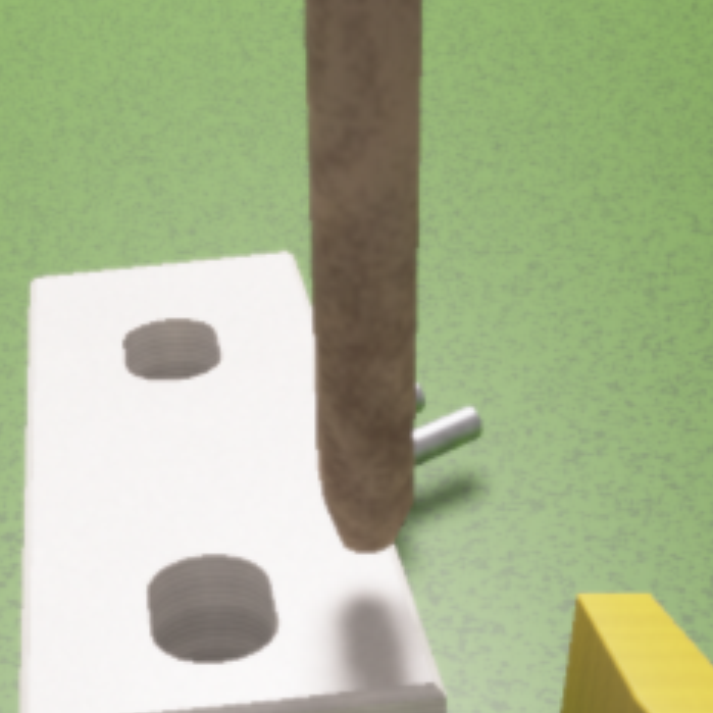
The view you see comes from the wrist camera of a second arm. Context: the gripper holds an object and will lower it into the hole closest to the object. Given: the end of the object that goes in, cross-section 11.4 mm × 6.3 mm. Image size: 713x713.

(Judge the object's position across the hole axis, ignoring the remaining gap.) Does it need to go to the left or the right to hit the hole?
left

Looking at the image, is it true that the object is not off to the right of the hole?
No

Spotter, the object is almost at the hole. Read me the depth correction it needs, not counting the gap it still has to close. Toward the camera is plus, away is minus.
+2.5 mm

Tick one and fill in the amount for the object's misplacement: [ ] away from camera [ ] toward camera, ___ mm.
Away from camera, 2.5 mm

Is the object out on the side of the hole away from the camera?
Yes
